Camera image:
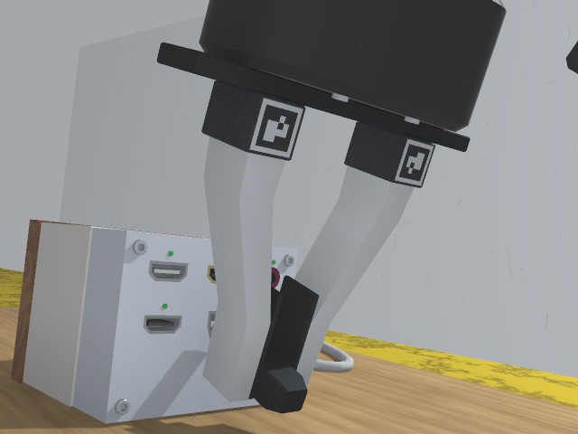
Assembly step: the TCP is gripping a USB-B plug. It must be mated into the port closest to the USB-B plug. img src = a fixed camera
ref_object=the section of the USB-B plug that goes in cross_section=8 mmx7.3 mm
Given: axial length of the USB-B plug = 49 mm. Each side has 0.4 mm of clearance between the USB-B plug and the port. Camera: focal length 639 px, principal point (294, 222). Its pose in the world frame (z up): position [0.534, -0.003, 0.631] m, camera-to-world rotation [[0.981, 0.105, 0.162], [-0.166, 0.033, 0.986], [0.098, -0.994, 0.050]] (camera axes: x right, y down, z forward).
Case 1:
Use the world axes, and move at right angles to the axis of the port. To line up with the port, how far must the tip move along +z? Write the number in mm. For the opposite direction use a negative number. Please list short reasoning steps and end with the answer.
Move down in the image ≈ -3.4 mm, along [-0.16, -0.11, -0.98]
Move farther from the camera ≈ 1.6 mm, along [0.81, 0.56, -0.20]
z: -3.4 × -0.98 + 1.6 × -0.2 = 3.0 mm
Answer: 3.0

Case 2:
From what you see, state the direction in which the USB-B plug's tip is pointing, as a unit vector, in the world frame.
[-0.52, 0.79, 0.32]

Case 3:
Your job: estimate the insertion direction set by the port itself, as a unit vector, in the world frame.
[-0.57, 0.82, 0.00]

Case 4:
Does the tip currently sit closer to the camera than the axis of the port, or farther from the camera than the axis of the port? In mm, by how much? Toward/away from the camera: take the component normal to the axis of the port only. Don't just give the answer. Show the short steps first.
Tip at (218, 333), port at (218, 324)
Gap along the axis ≈ 3.0 mm
Pushed straight in, it lands at (213, 331)
Its miss has a component of 3.2 px closer to the camera
Scale that way ≈ 1.96 px/mm
Offset = 3.2 / 1.96 = 1.6 mm
Answer: 1.6 mm closer

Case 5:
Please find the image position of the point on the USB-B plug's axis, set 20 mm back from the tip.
(246, 358)

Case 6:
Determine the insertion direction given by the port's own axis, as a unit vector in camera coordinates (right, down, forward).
[-0.70, -0.03, 0.72]

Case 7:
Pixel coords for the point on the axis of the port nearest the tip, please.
(223, 325)

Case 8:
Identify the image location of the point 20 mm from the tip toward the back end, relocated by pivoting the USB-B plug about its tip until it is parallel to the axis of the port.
(250, 341)

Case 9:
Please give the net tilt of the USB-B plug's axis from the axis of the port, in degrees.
19
